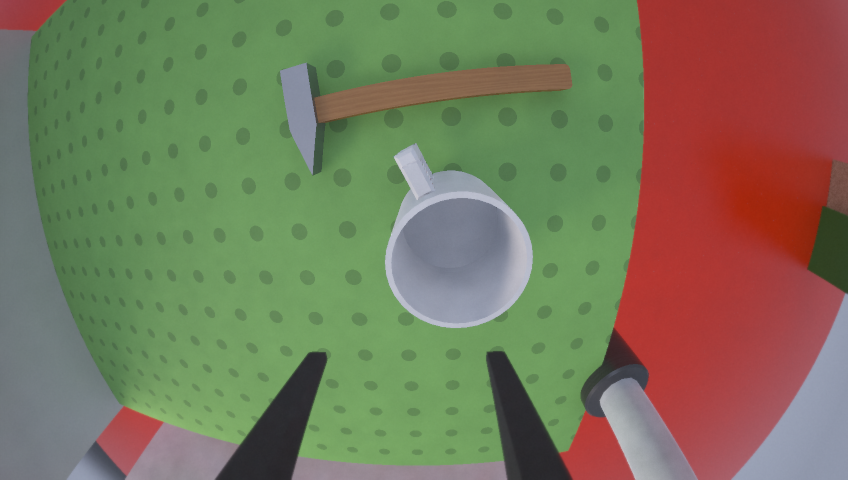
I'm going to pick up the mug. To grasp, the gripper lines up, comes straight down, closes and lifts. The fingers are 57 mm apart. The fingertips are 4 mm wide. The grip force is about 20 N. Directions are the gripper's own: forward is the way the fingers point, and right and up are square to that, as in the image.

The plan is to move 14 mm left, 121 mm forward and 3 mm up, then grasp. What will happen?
It's held firmly, and lifts cleanly.

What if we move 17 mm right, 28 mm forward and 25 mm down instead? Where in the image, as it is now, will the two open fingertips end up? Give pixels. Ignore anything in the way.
(386, 360) and (508, 356)

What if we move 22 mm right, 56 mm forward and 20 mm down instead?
(401, 317) and (508, 314)

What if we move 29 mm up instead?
(311, 285) and (491, 283)

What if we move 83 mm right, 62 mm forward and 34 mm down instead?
(510, 329) and (598, 321)

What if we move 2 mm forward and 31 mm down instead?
(342, 408) and (479, 409)

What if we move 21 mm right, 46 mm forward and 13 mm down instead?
(397, 318) and (512, 314)

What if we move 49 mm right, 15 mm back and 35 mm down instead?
(462, 446) and (598, 428)

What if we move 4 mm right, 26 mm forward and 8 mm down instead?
(353, 332) and (484, 330)
